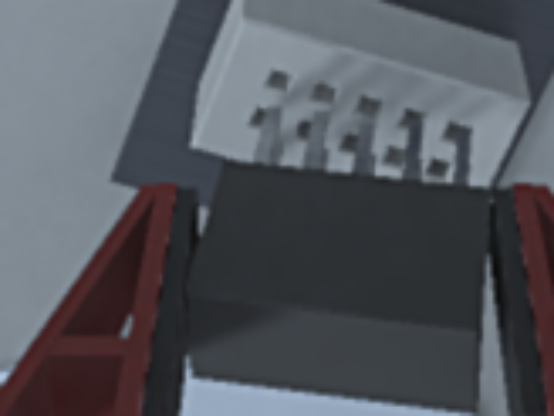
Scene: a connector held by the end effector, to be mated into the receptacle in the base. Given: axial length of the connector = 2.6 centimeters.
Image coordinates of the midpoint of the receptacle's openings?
x=360, y=126

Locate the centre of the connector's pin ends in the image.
x=368, y=140

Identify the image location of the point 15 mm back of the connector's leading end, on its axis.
x=349, y=253

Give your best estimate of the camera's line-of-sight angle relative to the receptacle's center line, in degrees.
39

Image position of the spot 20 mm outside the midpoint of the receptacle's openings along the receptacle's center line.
x=366, y=268

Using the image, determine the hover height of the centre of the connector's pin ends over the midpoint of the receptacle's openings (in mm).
2.2

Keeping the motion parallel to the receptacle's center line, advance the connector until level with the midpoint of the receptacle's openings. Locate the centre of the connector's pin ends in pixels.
x=368, y=126

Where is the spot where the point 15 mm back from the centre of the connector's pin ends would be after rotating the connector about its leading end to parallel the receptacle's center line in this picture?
x=374, y=245

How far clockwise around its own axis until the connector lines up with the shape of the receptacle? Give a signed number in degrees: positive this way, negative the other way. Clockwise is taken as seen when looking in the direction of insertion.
20

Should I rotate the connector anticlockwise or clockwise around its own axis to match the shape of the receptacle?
clockwise

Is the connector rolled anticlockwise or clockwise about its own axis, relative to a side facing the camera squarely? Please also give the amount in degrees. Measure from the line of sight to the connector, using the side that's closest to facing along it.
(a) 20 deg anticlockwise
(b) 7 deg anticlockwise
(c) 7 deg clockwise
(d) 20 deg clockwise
b

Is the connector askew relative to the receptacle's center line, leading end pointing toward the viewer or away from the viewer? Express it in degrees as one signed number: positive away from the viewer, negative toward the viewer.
-4

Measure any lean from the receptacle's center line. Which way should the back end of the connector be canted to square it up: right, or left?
It should be canted right.

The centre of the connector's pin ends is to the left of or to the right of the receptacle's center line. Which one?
right

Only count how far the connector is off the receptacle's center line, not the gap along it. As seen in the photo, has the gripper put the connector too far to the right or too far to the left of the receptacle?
It has put it too far to the right.
